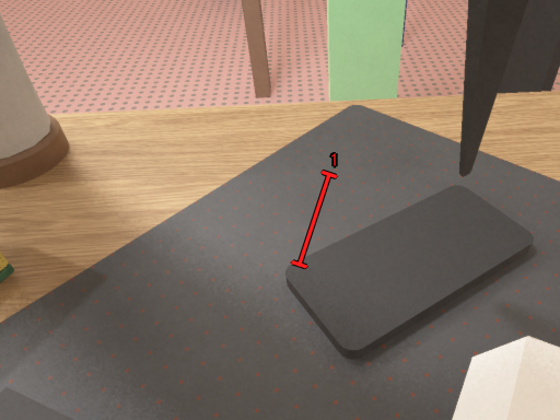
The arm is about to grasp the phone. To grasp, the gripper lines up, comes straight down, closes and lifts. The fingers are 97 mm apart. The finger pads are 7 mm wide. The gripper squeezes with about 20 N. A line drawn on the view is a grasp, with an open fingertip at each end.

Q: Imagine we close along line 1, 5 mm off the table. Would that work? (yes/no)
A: no
